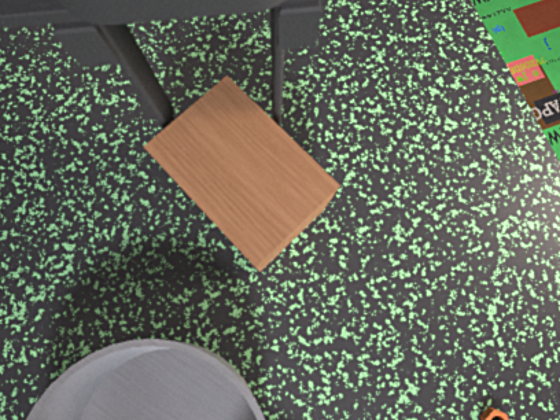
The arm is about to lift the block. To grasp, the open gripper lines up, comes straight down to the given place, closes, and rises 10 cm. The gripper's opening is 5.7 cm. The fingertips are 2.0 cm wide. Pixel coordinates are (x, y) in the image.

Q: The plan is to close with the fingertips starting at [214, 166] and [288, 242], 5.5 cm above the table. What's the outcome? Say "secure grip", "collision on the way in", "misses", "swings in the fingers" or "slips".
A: collision on the way in
